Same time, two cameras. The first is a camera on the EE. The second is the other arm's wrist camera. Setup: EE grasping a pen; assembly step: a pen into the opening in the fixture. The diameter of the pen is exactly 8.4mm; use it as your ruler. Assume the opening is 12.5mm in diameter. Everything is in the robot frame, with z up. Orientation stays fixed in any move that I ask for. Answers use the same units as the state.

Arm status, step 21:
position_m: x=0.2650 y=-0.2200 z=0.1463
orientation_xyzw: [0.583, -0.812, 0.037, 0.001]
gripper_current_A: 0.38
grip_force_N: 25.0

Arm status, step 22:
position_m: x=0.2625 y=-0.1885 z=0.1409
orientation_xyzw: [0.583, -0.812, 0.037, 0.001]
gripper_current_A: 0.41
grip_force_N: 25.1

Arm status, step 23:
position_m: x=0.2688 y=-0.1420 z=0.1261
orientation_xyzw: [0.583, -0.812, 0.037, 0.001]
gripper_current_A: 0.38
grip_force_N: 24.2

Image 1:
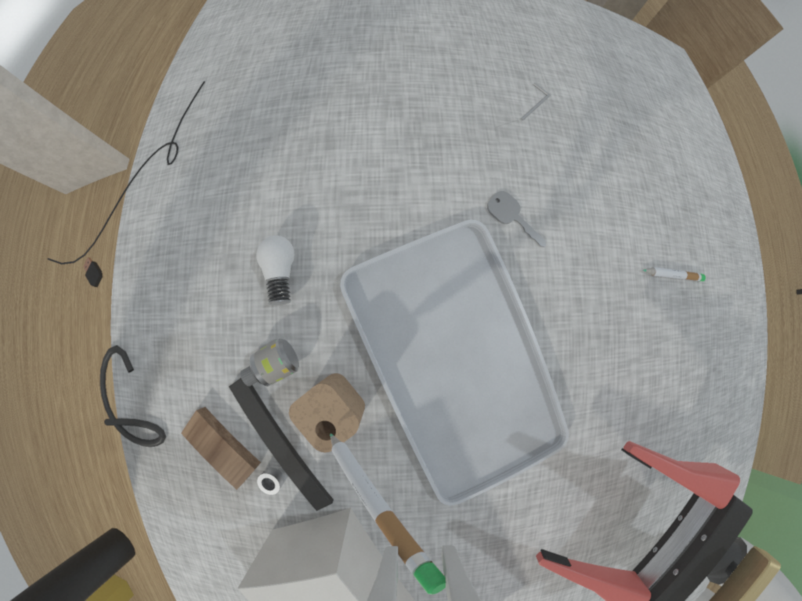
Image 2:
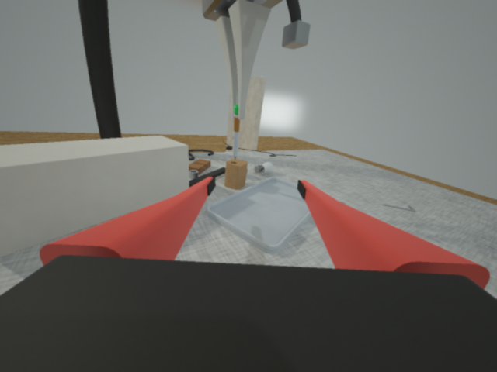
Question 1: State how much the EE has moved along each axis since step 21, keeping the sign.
x=0.0038 y=0.0780 z=-0.0202
